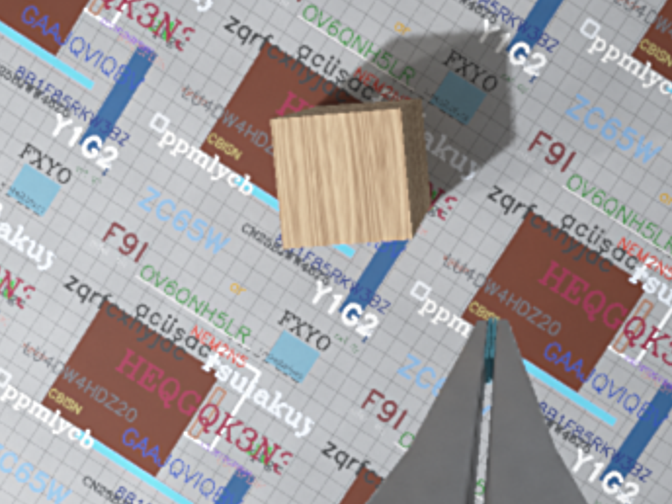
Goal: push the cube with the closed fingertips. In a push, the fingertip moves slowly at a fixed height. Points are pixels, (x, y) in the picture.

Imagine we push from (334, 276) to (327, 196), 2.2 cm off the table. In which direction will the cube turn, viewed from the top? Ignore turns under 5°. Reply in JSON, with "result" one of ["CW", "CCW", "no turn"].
{"result": "CW"}
